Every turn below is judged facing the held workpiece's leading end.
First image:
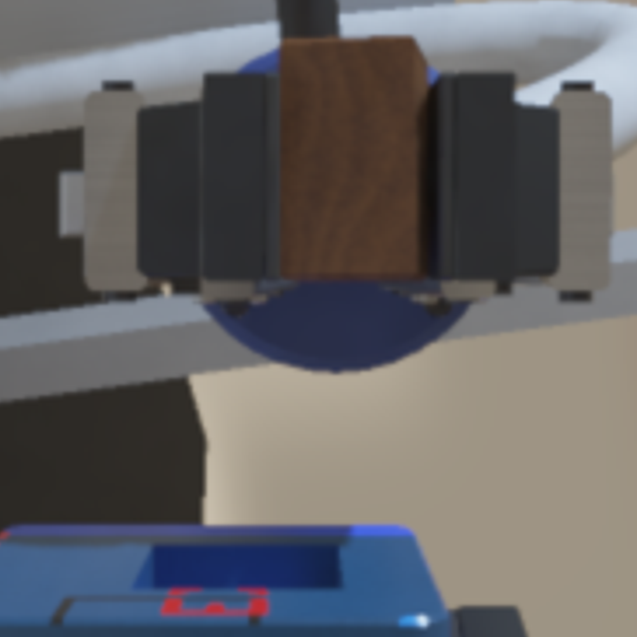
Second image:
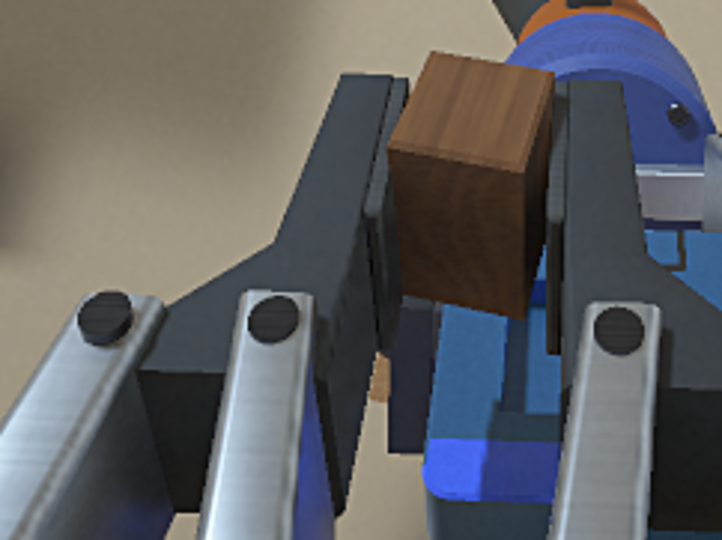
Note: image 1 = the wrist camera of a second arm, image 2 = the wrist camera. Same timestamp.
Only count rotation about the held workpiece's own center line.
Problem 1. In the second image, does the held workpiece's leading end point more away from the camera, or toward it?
Away
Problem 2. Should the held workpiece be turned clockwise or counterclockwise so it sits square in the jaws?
Clockwise
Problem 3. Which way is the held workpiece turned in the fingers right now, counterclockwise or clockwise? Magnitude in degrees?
Counterclockwise, 11.1 deg
